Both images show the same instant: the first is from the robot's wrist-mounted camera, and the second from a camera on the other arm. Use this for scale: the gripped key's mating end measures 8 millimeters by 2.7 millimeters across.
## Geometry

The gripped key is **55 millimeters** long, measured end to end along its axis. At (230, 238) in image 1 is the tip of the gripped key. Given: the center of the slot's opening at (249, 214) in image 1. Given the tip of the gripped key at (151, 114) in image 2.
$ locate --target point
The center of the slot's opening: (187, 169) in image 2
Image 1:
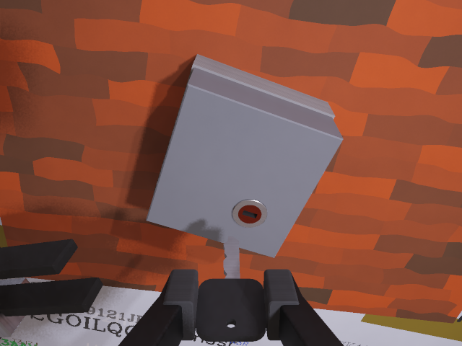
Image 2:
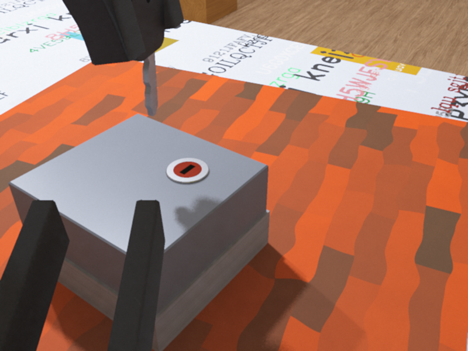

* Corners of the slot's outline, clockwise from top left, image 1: (243, 210), (257, 214), (255, 218), (241, 214)
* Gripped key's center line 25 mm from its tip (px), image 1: (230, 277)
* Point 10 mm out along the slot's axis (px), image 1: (250, 225)
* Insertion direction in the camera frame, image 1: [0.03, -0.52, 0.85]
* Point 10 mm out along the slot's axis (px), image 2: (186, 152)
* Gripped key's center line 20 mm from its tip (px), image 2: (148, 71)
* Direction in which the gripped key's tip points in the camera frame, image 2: [-0.03, 0.83, 0.56]
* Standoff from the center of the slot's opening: 34 mm
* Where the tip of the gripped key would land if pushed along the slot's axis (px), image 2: (158, 177)
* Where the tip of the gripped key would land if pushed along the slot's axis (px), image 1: (232, 199)
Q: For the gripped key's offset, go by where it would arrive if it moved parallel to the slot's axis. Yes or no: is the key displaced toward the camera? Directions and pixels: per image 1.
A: Yes
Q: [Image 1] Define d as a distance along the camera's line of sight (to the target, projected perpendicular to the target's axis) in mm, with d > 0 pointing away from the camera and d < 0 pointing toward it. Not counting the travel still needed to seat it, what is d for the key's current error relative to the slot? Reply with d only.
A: -11
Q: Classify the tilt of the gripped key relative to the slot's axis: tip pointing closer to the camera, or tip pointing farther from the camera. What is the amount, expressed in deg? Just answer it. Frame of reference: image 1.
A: 1 deg closer
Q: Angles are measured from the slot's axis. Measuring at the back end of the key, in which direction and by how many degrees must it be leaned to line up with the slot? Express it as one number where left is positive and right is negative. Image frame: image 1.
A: +2°
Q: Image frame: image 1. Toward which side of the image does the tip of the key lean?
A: Left
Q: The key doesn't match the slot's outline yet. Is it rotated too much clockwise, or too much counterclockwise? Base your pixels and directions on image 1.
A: It's rotated too much counterclockwise.
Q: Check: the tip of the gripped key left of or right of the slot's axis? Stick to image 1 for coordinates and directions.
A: Left
